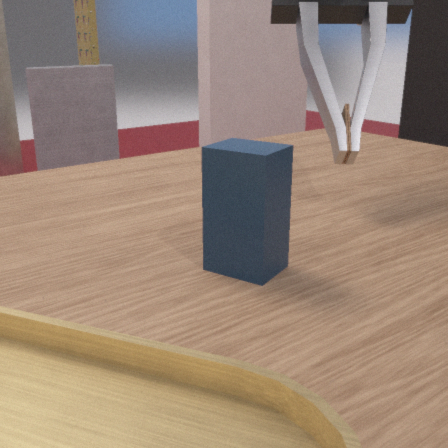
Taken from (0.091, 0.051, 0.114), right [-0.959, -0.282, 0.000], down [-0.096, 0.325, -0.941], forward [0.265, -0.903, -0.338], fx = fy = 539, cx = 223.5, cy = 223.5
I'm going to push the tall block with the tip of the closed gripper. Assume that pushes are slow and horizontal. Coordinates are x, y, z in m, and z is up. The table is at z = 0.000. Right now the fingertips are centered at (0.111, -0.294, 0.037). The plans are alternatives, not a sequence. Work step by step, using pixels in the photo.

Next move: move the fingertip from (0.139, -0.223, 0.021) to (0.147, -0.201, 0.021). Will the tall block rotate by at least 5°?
Center of mass: (246, 209)
Path: (281, 212) to (257, 224)
The line of the push goes through the center of mass.
That leaves almost no lever to turn it.
Answer: No.

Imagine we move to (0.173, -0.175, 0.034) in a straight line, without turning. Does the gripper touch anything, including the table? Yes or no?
Path of the gripper's tip: (346, 157) to (192, 210)
Height above the table: 0.037 m to 0.034 m
After 0.088 m, a finger hits the tall block at (245, 180).
Answer: Yes

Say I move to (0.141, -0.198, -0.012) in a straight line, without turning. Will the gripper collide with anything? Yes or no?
Path of the gripper's tip: (346, 157) to (267, 286)
Height above the table: 0.037 m to -0.012 m
After 0.072 m, a finger hits the table at (300, 238).
Answer: Yes
